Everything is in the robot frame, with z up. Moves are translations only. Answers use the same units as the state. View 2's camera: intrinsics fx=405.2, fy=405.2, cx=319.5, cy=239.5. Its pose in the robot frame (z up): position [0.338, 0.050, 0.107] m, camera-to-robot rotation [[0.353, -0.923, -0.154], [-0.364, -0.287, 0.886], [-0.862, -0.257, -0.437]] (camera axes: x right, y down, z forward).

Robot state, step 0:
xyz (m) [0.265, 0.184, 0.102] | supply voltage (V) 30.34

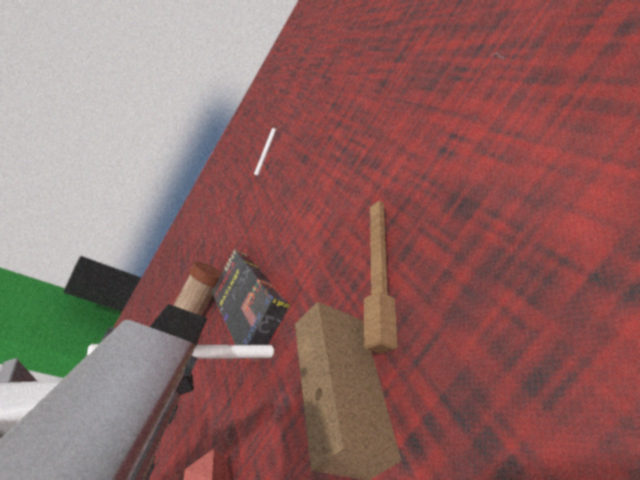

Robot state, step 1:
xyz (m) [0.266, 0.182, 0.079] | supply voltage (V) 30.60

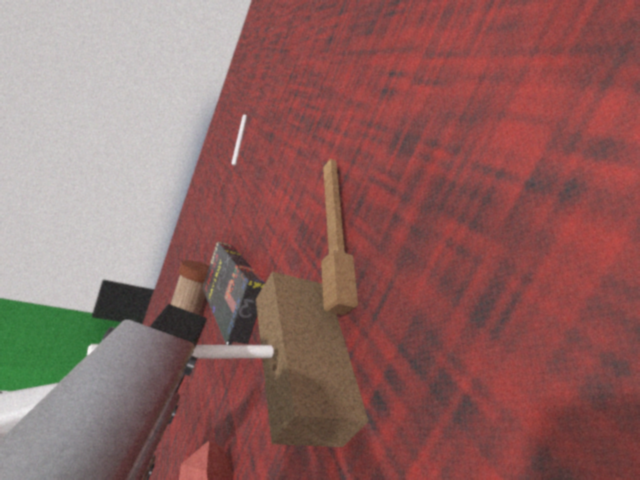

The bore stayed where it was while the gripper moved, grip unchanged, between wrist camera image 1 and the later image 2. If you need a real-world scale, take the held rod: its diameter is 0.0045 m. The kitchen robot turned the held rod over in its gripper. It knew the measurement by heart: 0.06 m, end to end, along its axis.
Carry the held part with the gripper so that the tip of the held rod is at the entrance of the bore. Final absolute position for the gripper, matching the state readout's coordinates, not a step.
[0.262, 0.180, 0.077]
